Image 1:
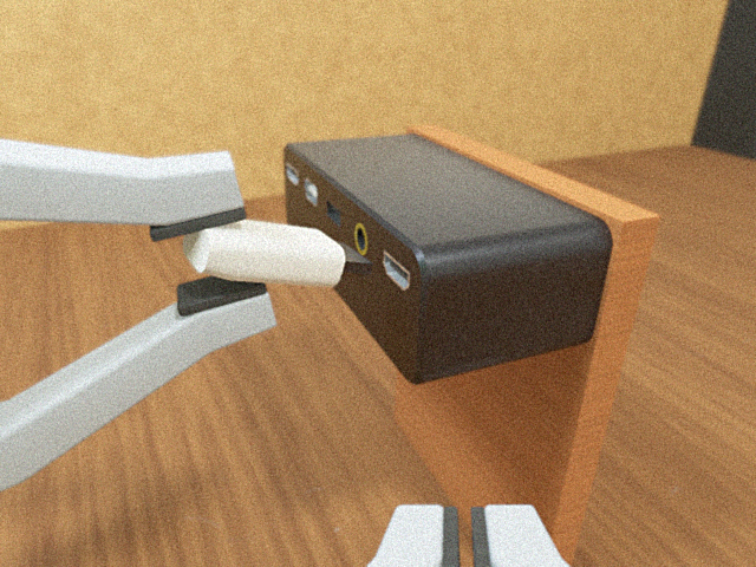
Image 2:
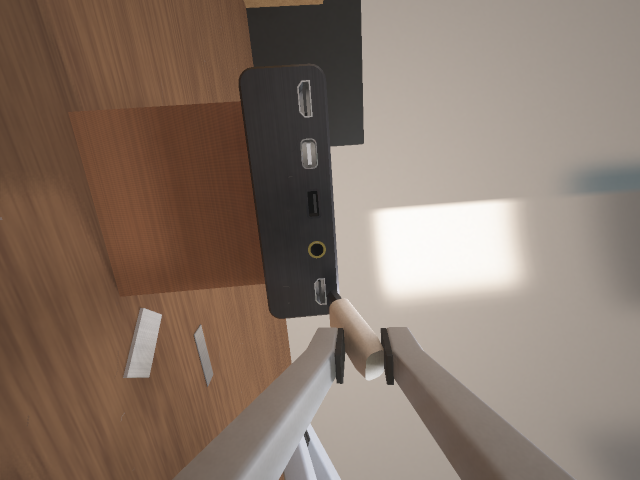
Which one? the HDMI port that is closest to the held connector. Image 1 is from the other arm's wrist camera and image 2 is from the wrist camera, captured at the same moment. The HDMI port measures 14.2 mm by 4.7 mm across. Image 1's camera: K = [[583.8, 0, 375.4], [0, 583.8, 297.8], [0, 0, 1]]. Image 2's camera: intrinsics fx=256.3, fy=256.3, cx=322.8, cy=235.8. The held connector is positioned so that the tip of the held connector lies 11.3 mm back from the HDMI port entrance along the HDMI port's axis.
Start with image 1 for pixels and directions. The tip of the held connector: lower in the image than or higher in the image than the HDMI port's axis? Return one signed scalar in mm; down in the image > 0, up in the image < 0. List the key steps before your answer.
Tip at (355, 261), HDMI port at (395, 271)
Gap along the axis ≈ 11.3 mm
Pushed straight in, it lands at (397, 255)
Its miss has a component of 16.2 px up in the image
Scale that way ≈ 3.96 px/mm
Offset = 16.2 / 3.96 = 4.1 mm
Answer: -4.1
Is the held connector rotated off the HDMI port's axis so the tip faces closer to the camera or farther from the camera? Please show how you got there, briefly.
If it were straight, the held connector would be seen about 70° from end-on
It's seen about 53° from end-on
Its rear end leans 70 - 53 = 17° closer to the camera, so its tip points farther from the camera
Answer: Farther
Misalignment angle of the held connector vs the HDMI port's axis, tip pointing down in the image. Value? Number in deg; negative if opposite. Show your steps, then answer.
Tip at (355, 261)
30 mm back along its center line: (242, 249)
If it were straight, that would be at (231, 280)
The difference has a component of 27.9 px up in the image
At about 4.6 px/mm, that's 27.9 / 4.6 = 6.1 mm
Its rear end leans asin(6.1 / 30) = 12° that way, so its tip points down in the image
Answer: 12
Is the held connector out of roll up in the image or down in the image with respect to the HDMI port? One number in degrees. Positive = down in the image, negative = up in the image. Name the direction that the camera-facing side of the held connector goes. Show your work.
Across its tip, its midline runs from (353, 270) to (358, 253)
Matched to the HDMI port, that would run from (353, 270) to (358, 253)
So it's rolled about 0°
Answer: 0
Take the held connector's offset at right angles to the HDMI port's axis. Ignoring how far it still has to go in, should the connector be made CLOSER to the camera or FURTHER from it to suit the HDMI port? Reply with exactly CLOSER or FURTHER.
FURTHER
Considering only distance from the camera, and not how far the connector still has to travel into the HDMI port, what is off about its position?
It is too close to the camera
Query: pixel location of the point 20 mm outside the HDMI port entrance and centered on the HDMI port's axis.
(321, 284)
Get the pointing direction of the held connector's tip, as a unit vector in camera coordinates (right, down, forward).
[0.78, 0.05, 0.63]
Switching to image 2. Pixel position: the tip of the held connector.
(331, 302)
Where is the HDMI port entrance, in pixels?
(320, 291)
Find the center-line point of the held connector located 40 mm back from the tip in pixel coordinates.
(375, 365)
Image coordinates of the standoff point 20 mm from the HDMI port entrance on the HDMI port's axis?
(322, 310)
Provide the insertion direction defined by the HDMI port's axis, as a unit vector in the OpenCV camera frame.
[-0.05, -0.23, 0.97]
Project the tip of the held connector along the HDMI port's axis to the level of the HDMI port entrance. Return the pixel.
(329, 292)
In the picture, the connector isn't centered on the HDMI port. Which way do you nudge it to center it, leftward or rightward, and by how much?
Leftward, 4.8 mm
